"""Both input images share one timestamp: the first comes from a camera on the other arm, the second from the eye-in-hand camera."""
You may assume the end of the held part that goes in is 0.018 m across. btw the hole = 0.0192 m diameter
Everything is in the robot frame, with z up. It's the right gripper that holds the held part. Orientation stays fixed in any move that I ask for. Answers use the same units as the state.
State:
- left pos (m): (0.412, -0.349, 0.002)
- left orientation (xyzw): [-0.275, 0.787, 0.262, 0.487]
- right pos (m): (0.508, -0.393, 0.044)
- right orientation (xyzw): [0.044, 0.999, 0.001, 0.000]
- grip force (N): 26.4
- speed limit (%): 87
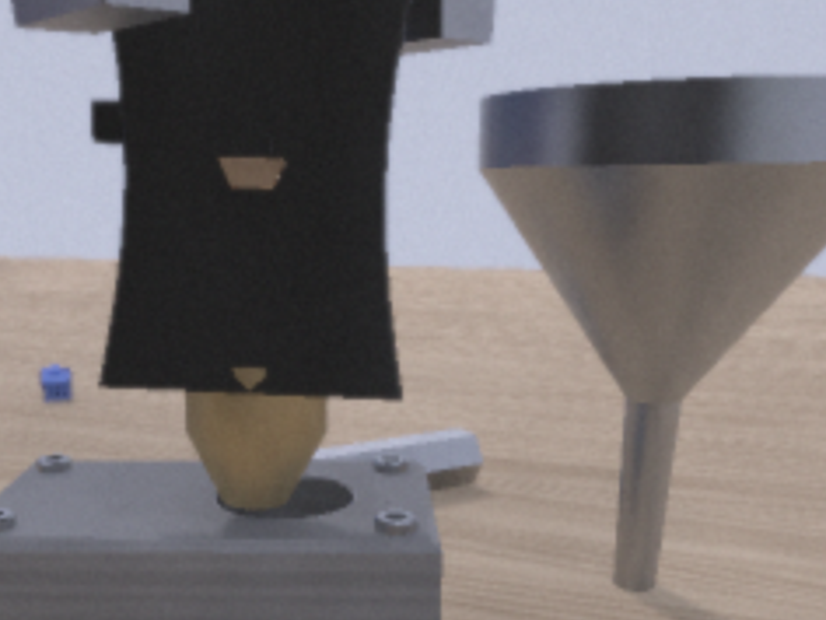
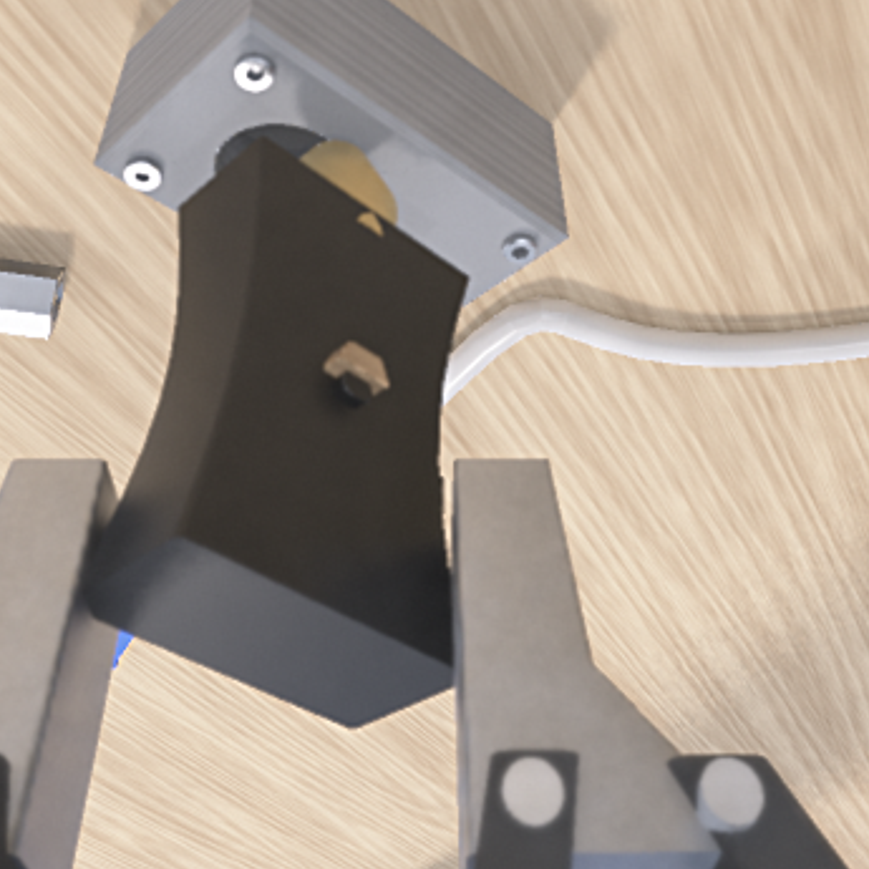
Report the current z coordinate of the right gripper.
0.044 m
